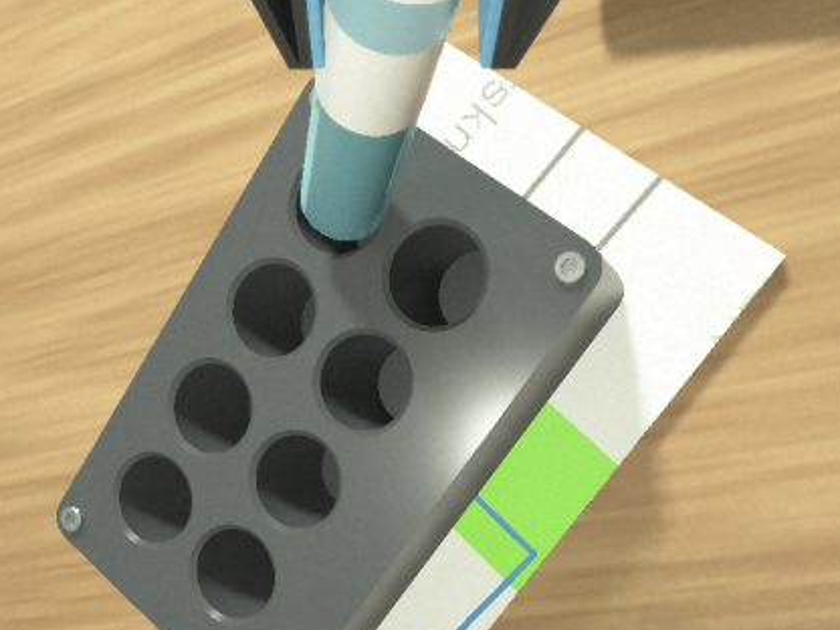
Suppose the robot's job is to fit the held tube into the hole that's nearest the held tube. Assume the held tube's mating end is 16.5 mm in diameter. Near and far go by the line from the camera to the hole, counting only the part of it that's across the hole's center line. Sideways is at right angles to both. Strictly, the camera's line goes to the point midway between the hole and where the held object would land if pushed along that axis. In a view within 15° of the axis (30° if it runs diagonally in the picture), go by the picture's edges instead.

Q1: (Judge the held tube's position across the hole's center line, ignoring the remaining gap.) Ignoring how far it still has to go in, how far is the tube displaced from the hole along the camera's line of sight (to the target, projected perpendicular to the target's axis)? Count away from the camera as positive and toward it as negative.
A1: -4 mm
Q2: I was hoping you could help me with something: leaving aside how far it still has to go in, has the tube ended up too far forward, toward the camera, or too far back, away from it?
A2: forward
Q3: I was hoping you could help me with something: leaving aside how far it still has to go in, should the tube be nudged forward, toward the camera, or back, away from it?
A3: back
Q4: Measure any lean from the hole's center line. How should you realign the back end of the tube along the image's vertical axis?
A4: Tilt it down
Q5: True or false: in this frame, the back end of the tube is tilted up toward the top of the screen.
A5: True
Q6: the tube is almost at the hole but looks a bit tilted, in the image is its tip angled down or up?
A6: its tip is angled down.
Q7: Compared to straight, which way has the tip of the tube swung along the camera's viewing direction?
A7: Away from the camera
